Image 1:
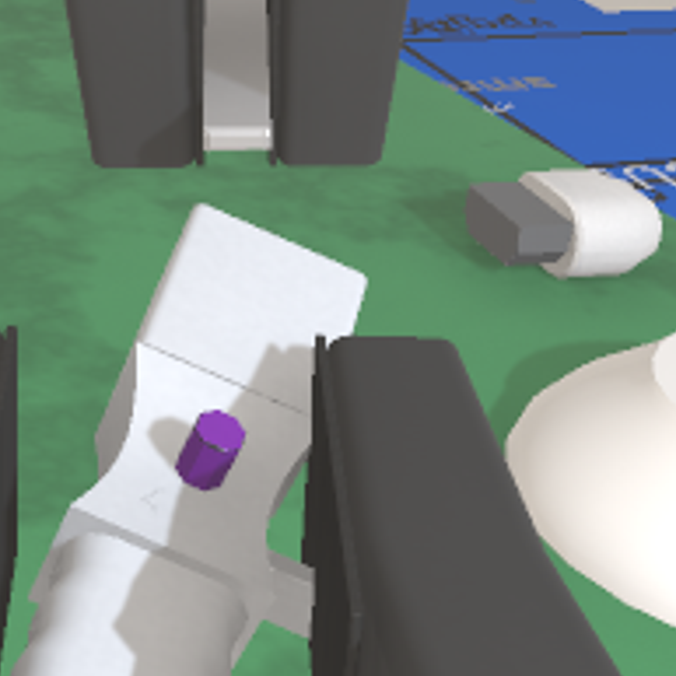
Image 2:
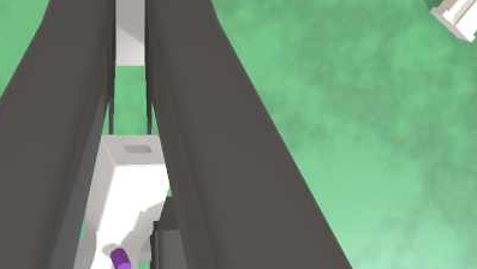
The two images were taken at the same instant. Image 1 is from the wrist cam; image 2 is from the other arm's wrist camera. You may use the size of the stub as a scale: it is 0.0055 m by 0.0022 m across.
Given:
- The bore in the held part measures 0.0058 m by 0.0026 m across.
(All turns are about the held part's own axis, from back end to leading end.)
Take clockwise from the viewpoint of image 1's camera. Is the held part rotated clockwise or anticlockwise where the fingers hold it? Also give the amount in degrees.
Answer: clockwise, 18 deg

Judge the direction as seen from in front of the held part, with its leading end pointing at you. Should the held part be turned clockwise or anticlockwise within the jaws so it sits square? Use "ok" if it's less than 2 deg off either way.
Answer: clockwise

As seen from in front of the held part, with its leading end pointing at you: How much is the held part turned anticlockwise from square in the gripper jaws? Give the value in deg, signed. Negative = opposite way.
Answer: +18

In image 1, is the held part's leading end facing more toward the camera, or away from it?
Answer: away

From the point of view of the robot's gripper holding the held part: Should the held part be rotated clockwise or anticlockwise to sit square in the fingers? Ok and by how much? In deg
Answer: anticlockwise, 18 deg
